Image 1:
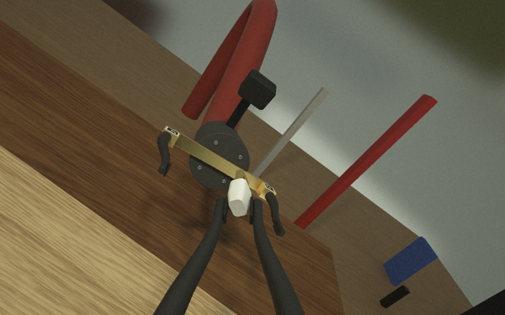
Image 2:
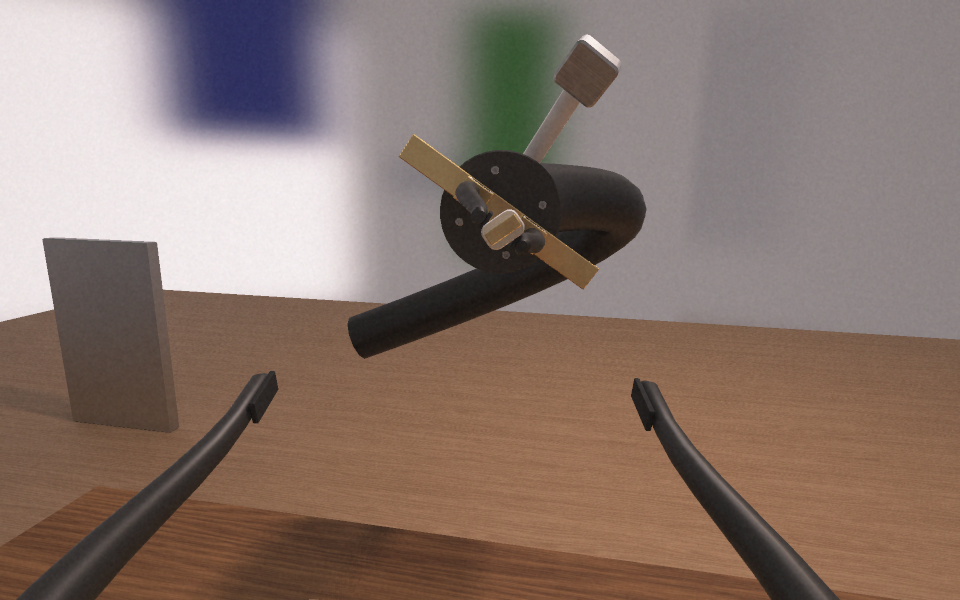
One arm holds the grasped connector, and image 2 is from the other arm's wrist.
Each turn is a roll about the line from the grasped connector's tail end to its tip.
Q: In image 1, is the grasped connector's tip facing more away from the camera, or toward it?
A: Away
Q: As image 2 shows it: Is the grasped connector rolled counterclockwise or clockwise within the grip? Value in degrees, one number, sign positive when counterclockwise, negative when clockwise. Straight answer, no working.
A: -20
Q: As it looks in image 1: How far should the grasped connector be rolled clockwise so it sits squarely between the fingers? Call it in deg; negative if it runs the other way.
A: 20
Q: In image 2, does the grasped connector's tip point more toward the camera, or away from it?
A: Toward
